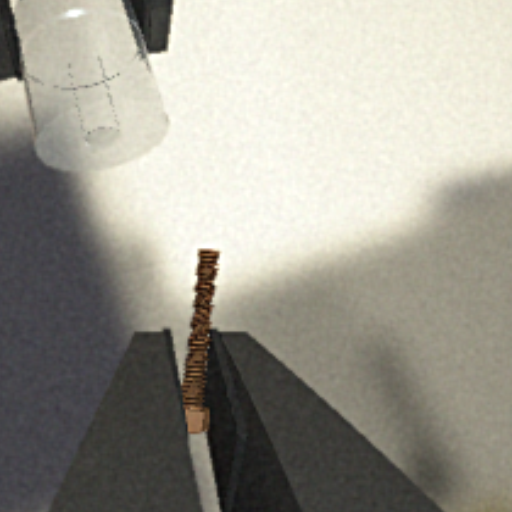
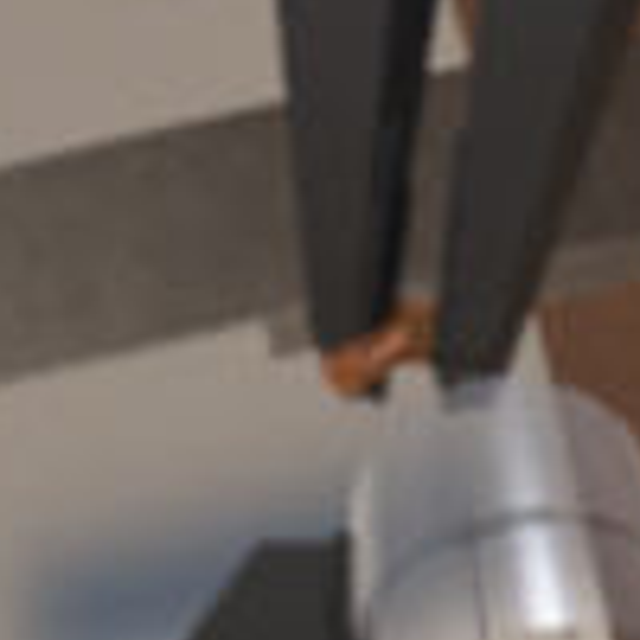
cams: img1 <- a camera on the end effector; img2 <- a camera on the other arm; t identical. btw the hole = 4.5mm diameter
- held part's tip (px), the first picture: (209, 250)
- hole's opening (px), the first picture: (103, 138)
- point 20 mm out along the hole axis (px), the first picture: (137, 287)
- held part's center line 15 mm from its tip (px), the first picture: (193, 378)
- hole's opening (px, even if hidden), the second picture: (504, 516)
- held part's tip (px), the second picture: (343, 373)
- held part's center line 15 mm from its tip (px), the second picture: (404, 341)
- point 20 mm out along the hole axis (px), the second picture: (476, 366)
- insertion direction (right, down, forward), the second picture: [0.00, 0.59, -0.81]
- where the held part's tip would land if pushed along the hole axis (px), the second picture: (342, 504)
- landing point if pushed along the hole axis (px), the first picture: (173, 124)
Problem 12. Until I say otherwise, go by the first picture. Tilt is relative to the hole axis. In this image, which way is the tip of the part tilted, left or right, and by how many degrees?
Right, 20 degrees
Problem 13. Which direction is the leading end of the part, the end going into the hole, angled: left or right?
right
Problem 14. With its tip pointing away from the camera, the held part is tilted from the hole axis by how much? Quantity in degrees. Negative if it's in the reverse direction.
-12
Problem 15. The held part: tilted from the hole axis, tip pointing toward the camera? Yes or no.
yes
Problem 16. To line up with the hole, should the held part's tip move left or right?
left
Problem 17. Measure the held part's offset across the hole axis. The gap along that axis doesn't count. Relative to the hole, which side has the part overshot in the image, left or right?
Right
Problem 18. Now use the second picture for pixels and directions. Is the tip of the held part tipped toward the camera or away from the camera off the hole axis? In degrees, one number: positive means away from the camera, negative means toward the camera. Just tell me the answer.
-17
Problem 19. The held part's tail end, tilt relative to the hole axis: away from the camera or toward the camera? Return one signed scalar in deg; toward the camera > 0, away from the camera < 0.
-17
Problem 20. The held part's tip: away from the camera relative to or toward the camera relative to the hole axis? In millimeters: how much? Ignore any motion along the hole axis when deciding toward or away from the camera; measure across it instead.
2 mm toward
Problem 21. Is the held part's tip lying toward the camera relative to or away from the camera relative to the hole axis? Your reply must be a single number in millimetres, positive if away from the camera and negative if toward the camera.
-2
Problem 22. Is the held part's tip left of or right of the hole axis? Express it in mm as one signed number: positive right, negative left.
-9
